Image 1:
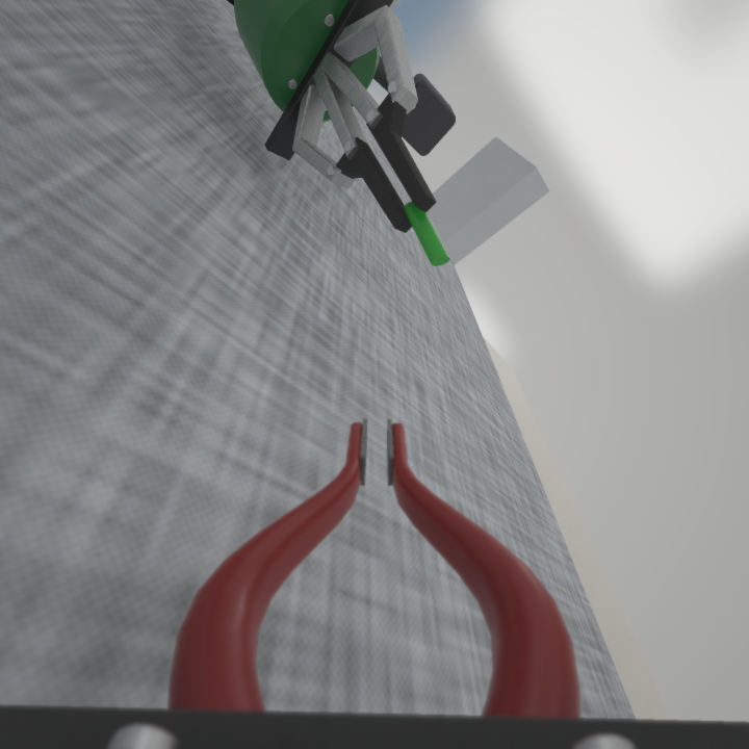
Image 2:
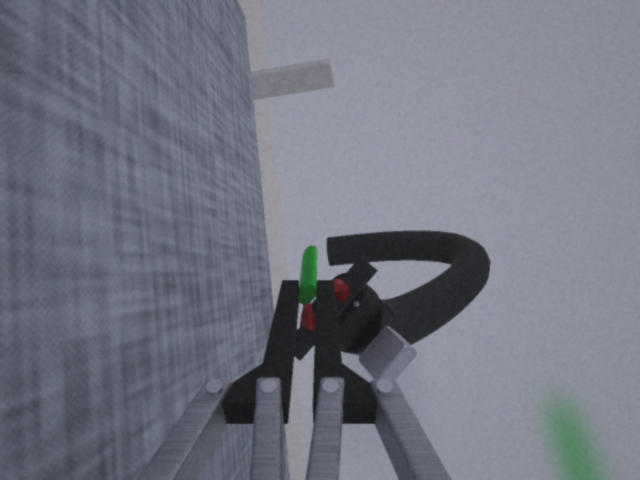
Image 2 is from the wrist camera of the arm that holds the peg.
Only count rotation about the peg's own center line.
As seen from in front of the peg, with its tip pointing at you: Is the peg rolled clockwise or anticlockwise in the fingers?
Anticlockwise
